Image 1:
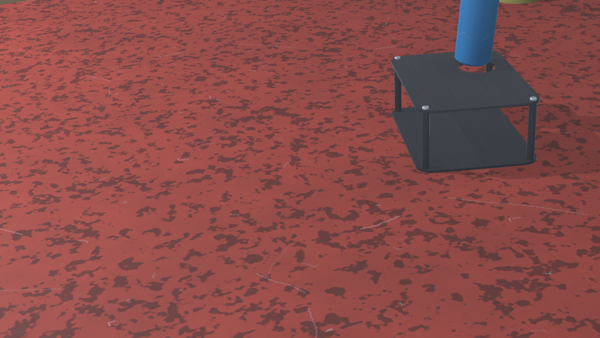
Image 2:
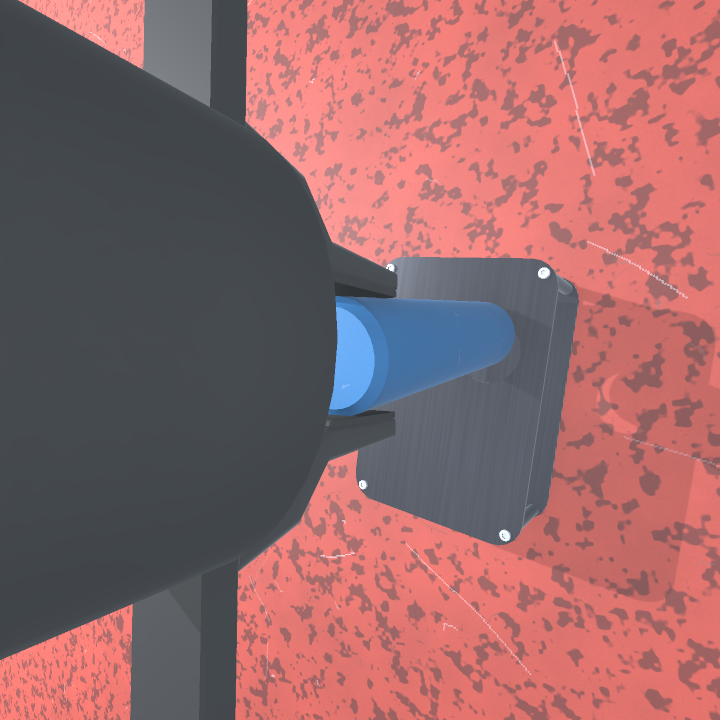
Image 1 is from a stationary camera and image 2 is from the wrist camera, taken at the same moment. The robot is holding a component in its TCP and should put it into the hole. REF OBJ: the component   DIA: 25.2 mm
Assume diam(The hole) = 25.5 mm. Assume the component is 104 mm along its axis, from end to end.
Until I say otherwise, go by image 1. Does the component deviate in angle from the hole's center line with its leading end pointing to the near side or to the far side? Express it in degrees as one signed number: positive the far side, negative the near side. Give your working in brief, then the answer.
If it were straight, the component would be seen about 72° from end-on
It's seen about 67° from end-on
Its rear end leans 72 - 67 = 5° to the near side, so its leading end points to the far side
=> 5
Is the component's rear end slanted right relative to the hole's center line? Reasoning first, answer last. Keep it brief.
Leading end at [472, 60]
30 mm back along its center line: [477, 19]
If it were straight, that would be at [473, 17]
The difference has a component of 4.2 px right
At about 1.51 px/mm, that's 4.2 / 1.51 = 2.8 mm
Its rear end leans asin(2.8 / 30) = 5° that way, so its leading end points left
=> Yes
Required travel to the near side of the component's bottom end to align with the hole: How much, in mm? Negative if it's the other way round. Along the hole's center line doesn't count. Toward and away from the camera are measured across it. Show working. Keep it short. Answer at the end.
Image 1: leading end at [472, 60], hole at [477, 66]
Image 2: leading end at [483, 334], hole at [488, 350]
Let g be the gap along the axis, d the offset away from image 1's camera, and s the offset to the right in image 1
s ≈ -3.4 mm
In image 1 it looks 4.3 mm out along the axis: 0.95 g + 0.32 d = 4.3
In image 2 it looks -6.4 mm across the axis (down is positive): -0.96 d + 0.28 s = -6.4
Solving: g = 2.6 mm, d = 5.7 mm
=> 5.7
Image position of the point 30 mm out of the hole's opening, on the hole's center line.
[478, 24]
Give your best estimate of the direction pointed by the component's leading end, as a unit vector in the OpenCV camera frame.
[-0.01, 0.86, 0.51]
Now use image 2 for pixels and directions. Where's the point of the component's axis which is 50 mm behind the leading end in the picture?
[433, 341]
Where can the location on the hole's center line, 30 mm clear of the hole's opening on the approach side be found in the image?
[457, 347]
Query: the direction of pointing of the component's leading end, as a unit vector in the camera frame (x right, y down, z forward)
[0.53, -0.09, 0.85]
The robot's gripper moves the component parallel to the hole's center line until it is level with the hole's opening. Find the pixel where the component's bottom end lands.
[485, 334]
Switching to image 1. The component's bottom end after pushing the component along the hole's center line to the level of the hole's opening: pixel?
[472, 63]
